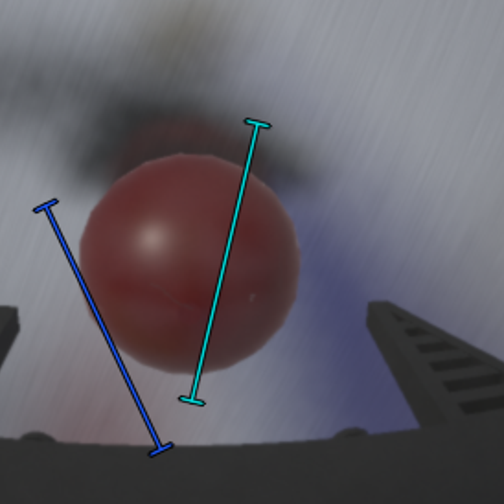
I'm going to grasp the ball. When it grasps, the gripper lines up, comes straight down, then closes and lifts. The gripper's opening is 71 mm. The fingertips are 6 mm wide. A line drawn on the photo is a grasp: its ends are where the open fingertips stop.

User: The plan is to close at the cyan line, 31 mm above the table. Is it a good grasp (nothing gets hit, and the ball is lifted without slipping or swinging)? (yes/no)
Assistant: yes
